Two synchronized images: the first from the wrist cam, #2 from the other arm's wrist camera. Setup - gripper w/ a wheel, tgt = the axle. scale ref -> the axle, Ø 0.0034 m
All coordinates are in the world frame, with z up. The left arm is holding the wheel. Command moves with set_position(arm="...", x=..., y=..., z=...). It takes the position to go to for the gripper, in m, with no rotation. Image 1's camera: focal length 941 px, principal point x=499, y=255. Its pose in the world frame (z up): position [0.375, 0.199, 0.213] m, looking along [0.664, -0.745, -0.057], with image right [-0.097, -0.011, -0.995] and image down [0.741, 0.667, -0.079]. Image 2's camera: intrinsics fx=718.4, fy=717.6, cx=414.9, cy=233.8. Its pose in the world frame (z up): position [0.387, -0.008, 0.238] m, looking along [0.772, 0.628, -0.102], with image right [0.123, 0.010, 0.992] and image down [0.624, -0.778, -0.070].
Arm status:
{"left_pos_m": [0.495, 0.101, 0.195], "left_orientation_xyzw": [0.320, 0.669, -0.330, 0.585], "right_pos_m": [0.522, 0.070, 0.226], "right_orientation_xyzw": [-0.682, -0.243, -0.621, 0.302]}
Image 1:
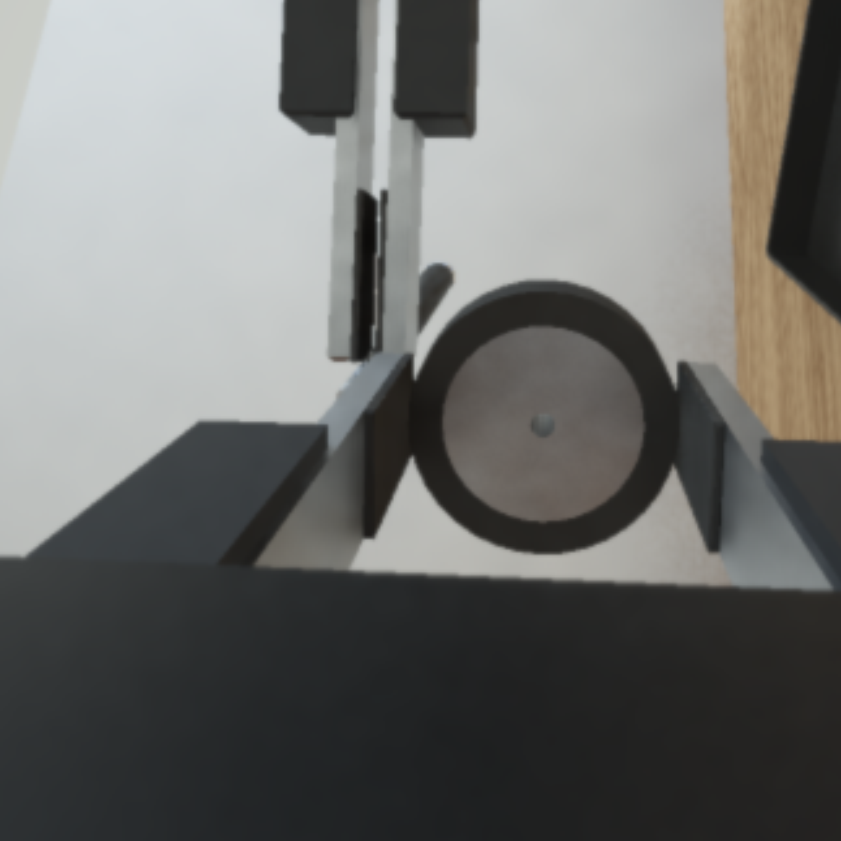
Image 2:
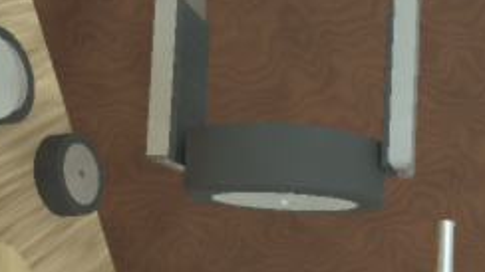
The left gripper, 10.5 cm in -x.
set_position(arm="left", x=0.390, y=0.101, z=0.195)
